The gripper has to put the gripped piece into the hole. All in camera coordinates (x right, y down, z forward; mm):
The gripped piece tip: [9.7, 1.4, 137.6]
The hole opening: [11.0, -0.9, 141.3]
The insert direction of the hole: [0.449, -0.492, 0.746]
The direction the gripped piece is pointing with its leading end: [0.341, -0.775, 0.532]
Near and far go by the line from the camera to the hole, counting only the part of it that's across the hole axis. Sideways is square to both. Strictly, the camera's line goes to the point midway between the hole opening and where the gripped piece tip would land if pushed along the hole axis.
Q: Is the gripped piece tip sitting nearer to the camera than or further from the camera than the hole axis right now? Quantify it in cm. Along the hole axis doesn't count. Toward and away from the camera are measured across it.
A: 0.06 cm nearer

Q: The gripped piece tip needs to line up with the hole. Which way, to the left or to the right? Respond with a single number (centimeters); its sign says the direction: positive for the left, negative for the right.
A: 0.06

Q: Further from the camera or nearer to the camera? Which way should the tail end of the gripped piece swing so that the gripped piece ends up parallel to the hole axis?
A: nearer

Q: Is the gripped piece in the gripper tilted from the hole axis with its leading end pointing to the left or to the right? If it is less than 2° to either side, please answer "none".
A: left
